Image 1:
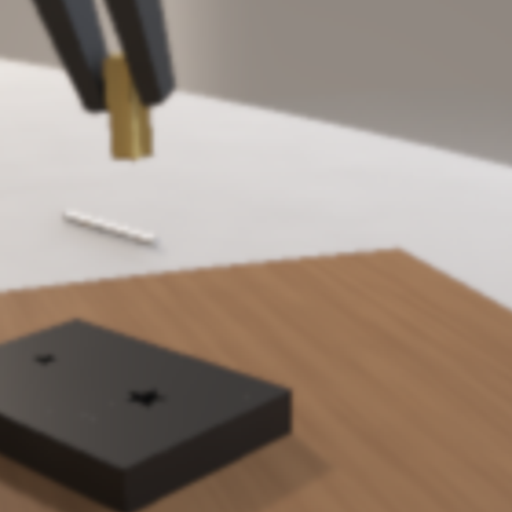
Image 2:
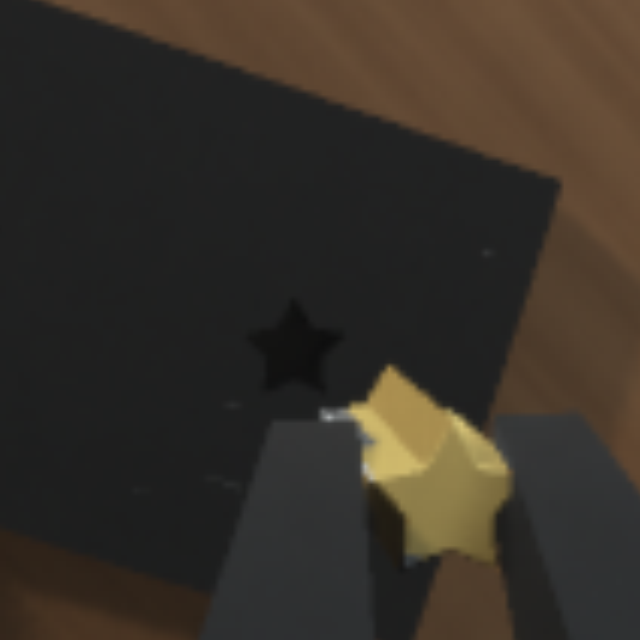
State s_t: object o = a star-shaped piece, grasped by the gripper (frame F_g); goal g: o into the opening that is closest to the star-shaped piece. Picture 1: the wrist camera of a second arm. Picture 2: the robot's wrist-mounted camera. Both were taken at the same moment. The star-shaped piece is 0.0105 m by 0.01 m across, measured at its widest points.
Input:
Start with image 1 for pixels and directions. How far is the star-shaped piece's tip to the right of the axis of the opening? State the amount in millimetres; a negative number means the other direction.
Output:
-1.1
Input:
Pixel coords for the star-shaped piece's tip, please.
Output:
(132, 158)
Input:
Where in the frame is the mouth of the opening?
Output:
(145, 397)
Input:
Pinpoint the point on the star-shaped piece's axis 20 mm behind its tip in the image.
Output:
(126, 76)
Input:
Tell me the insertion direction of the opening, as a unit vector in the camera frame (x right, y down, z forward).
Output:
[0.00, 0.92, 0.40]
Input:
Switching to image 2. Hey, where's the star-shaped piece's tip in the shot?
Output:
(386, 433)
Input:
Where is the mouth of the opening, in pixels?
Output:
(294, 351)
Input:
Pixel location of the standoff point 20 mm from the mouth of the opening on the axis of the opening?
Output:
(317, 366)
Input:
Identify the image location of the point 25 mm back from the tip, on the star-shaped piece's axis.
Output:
(450, 503)
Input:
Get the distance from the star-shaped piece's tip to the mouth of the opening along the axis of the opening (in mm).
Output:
63.3 mm
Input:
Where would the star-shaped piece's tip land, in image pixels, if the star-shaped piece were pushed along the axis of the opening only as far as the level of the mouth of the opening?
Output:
(291, 363)
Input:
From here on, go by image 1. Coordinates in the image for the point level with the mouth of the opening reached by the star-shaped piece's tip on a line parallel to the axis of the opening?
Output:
(141, 399)
